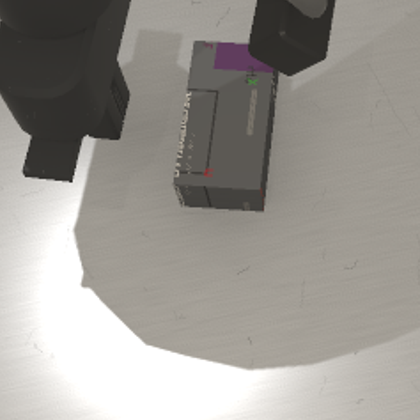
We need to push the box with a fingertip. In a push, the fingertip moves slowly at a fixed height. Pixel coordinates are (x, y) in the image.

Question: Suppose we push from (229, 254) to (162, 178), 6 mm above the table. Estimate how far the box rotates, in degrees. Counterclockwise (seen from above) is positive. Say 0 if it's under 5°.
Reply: -32
